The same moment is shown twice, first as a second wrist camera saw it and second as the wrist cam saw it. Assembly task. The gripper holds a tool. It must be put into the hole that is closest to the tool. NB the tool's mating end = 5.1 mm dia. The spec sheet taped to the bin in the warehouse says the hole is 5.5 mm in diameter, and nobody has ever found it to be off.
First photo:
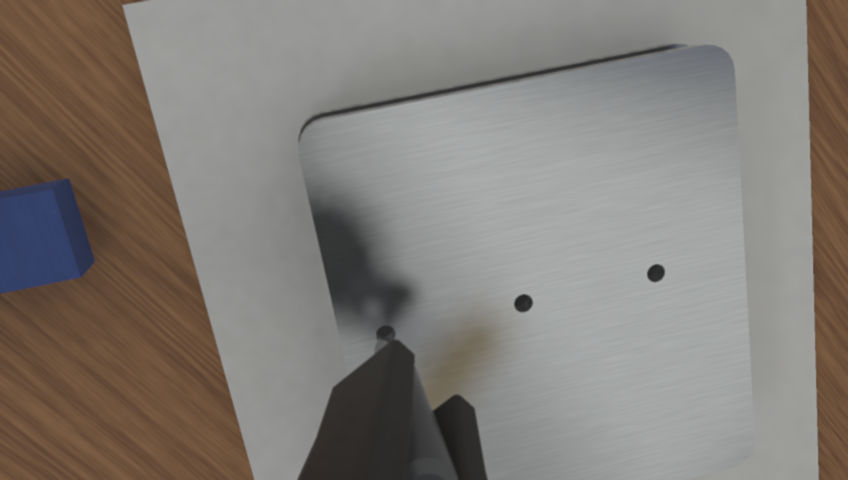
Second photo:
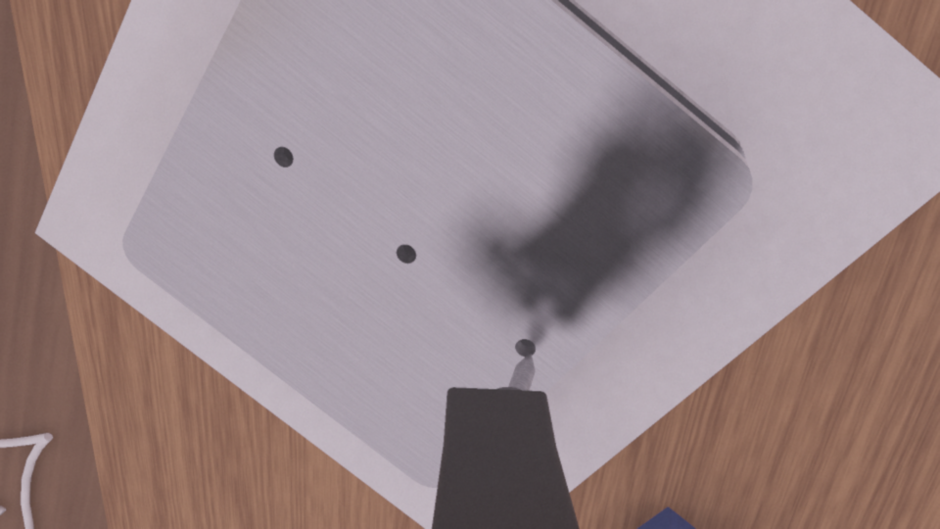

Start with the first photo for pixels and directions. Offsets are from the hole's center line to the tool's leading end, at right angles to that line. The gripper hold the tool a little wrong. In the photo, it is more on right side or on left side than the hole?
Left side

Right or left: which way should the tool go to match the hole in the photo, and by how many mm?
Right, 1.8 mm

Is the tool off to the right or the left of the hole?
It's off to the left.
